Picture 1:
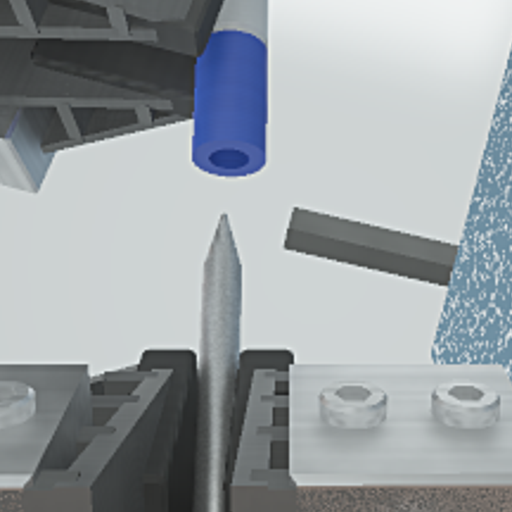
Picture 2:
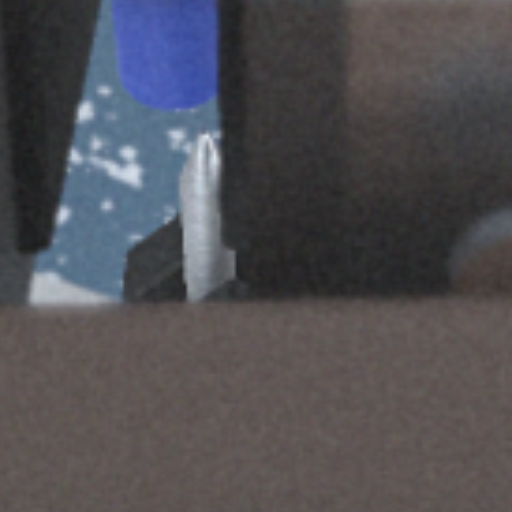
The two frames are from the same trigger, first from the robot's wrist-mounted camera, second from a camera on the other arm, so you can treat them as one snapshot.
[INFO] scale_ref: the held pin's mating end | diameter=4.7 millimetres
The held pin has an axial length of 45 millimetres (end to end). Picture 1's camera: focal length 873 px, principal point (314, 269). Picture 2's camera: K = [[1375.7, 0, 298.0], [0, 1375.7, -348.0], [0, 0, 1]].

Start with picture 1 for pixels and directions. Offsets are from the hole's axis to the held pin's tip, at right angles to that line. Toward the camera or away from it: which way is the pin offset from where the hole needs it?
Toward
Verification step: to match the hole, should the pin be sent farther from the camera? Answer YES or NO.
YES
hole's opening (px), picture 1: (229, 159)
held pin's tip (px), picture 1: (224, 214)
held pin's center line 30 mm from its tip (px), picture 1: (216, 462)
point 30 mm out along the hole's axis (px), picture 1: (222, 387)
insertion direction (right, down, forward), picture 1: [-0.01, -0.93, 0.38]
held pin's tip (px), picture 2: (203, 130)
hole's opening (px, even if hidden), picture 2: (176, 61)
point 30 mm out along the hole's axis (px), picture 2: (189, 268)
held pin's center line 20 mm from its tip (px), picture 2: (209, 263)
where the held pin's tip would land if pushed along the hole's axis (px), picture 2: (200, 63)
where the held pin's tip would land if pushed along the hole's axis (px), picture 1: (226, 151)
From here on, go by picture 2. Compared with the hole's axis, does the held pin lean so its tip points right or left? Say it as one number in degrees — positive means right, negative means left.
0
